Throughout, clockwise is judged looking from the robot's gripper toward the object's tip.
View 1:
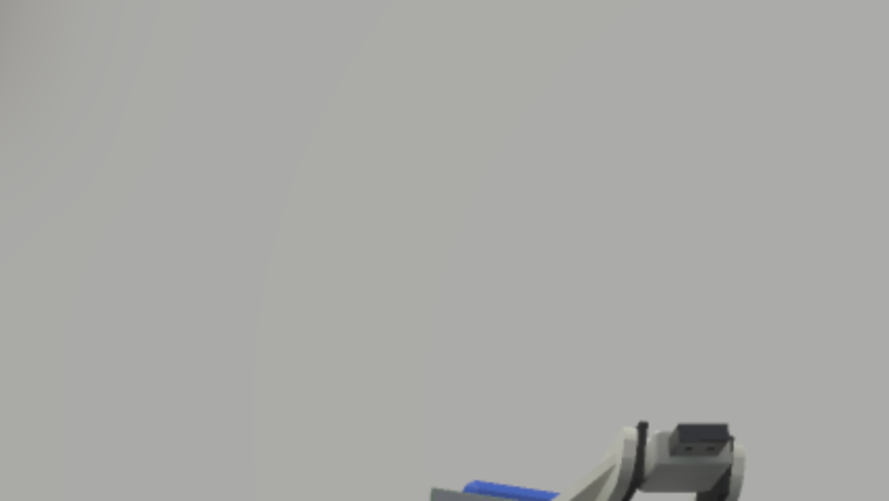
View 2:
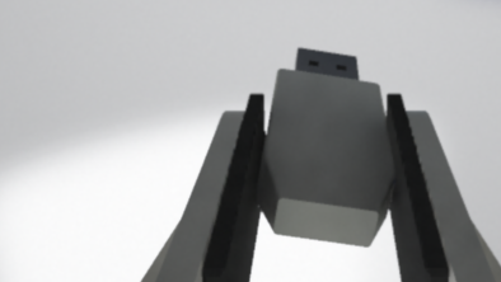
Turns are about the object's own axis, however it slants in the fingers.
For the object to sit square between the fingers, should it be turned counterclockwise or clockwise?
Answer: counterclockwise

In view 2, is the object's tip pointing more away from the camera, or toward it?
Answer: away

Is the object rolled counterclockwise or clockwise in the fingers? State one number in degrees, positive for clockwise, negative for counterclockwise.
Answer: 9.9
